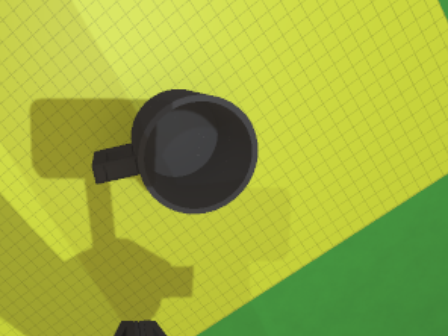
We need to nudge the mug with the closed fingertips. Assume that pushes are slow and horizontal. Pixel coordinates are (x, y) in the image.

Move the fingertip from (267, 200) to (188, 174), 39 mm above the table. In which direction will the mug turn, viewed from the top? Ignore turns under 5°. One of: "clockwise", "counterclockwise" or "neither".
clockwise
